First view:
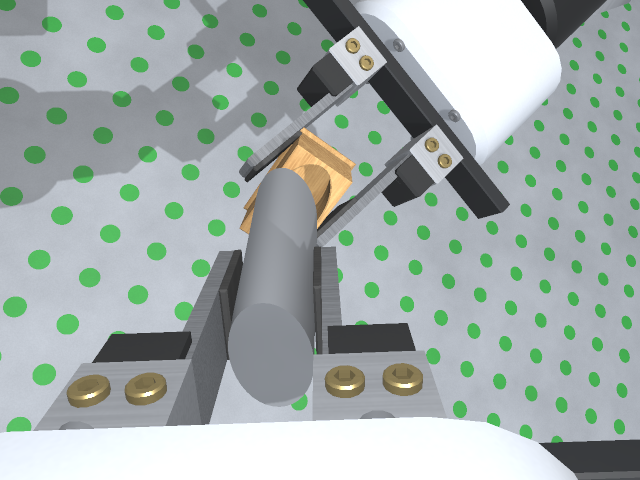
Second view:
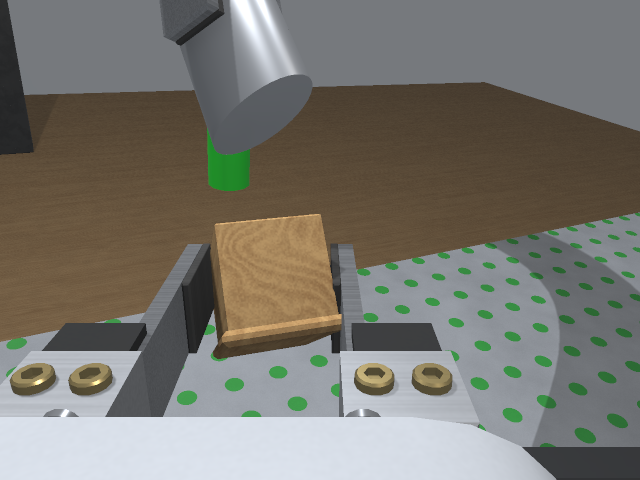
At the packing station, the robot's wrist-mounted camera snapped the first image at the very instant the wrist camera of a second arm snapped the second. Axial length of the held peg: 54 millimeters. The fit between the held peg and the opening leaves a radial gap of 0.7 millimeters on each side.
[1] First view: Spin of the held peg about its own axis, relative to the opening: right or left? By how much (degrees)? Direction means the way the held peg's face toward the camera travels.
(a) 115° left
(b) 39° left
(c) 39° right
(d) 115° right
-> b
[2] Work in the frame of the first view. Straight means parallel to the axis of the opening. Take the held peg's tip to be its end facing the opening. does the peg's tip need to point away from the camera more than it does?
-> yes
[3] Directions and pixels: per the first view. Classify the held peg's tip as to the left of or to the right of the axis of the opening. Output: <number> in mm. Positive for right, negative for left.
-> -1.8
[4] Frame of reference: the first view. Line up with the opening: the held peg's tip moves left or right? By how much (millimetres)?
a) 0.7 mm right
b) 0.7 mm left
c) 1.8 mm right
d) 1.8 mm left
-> c
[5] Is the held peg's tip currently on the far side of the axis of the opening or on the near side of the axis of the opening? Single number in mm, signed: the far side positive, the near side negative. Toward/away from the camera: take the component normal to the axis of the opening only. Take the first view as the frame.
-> -7.1
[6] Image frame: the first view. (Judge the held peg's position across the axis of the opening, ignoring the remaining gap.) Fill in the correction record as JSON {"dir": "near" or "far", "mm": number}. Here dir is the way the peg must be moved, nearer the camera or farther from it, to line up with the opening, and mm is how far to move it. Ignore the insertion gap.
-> {"dir": "far", "mm": 7.1}
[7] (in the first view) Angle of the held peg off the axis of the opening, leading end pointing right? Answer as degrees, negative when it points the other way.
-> -3
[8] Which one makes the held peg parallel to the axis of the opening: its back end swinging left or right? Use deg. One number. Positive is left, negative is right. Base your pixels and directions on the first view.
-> 3
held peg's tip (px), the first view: (286, 216)
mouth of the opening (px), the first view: (294, 206)
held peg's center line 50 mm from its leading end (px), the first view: (273, 346)
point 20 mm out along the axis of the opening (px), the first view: (290, 227)
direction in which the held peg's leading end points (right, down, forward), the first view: [0.01, -0.59, 0.81]
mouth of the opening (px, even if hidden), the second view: (257, 241)
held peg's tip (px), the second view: (261, 117)
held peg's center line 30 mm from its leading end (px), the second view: (227, 28)
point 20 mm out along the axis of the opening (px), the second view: (246, 164)
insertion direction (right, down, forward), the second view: [0.17, 0.96, -0.23]
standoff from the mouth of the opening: 29.8 mm
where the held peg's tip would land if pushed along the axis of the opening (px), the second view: (279, 232)
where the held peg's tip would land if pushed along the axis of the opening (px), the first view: (293, 186)
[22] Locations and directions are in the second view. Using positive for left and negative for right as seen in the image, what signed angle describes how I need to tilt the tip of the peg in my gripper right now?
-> 10°
